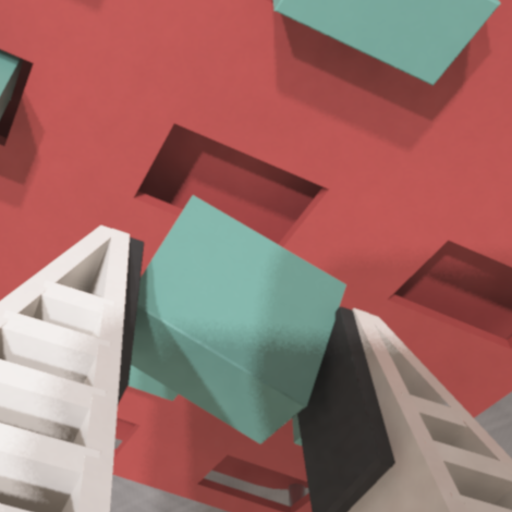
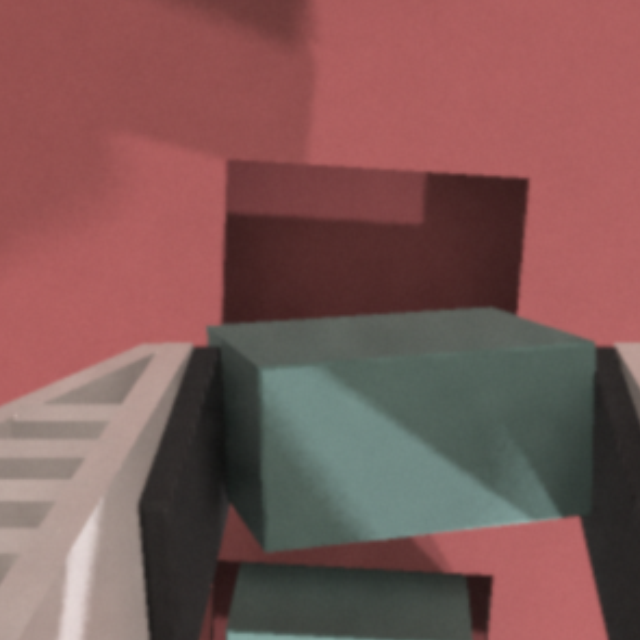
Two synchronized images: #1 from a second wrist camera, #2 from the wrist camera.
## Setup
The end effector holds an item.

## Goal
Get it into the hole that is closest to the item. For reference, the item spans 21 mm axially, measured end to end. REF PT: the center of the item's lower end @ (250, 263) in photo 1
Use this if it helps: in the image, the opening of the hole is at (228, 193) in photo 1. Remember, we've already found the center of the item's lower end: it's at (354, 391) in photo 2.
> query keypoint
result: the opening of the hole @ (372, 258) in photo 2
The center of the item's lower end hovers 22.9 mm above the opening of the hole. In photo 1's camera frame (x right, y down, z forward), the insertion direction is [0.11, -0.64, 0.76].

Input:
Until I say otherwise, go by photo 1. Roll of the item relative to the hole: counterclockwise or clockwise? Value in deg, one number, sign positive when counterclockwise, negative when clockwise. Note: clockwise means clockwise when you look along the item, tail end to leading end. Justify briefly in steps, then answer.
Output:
Across its leading end, its midline runs from (178, 221) to (324, 306)
Matched to the hole, that would run from (180, 217) to (321, 309)
So it's rolled about 4° counterclockwise
=> +4

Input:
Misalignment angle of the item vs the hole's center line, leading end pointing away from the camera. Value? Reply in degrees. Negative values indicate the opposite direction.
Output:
-1

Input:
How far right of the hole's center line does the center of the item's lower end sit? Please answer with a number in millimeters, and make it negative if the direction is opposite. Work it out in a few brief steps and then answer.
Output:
Leading end at (250, 263), hole at (228, 193)
Gap along the axis ≈ 22.9 mm
Pushed straight in, it lands at (248, 171)
Its miss has a component of 20.1 px right
Scale that way ≈ 5.77 px/mm
Offset = 20.1 / 5.77 = 3.5 mm
=> +3.5

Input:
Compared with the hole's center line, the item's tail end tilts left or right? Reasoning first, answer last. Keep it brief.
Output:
Leading end at (250, 263)
20 mm back along its center line: (200, 367)
If it were straight, that would be at (252, 375)
The difference has a component of 52.6 px left
At about 8.04 px/mm, that's 52.6 / 8.04 = 6.5 mm
Its tail end leans asin(6.5 / 20) = 19° that way, so its leading end points right
=> left

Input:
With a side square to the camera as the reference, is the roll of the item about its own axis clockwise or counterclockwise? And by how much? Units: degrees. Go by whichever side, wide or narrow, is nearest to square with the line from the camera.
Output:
clockwise, 7°

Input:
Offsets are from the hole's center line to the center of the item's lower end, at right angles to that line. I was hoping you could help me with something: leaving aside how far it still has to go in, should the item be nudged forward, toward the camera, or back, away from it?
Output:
back

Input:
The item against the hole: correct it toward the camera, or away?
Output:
away
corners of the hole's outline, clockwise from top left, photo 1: (174, 123), (329, 189), (276, 255), (133, 198)
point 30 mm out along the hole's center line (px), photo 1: (226, 321)
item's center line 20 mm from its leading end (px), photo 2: (430, 440)
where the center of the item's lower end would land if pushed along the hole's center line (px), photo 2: (360, 315)

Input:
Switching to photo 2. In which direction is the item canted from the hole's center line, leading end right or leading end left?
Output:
left

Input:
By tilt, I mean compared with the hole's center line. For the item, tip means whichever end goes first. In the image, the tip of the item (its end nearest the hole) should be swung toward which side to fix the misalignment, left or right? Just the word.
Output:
right
